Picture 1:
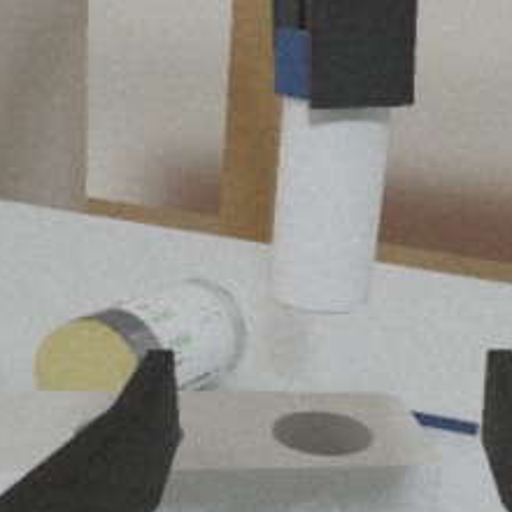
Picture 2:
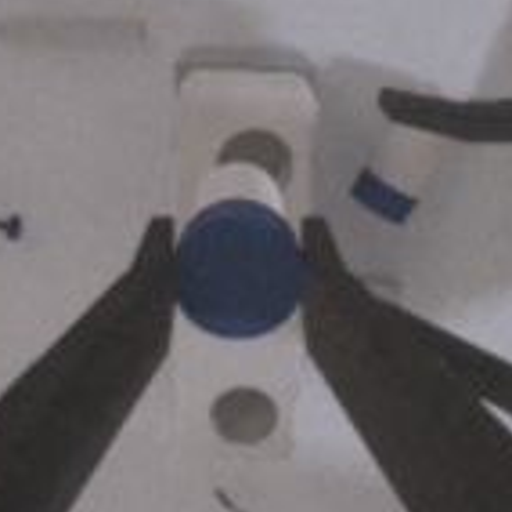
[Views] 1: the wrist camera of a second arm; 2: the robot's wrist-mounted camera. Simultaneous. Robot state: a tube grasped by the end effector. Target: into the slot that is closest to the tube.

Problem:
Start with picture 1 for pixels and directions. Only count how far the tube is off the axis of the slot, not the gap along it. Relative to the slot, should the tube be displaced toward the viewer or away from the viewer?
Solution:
Toward the viewer
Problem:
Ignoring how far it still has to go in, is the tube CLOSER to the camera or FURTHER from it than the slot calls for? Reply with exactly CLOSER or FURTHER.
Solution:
FURTHER
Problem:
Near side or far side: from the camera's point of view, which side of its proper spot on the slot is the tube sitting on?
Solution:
Far side
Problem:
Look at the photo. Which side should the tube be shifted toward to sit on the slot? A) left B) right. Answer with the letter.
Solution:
B
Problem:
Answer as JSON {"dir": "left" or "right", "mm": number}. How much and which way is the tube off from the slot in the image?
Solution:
{"dir": "left", "mm": 4.0}
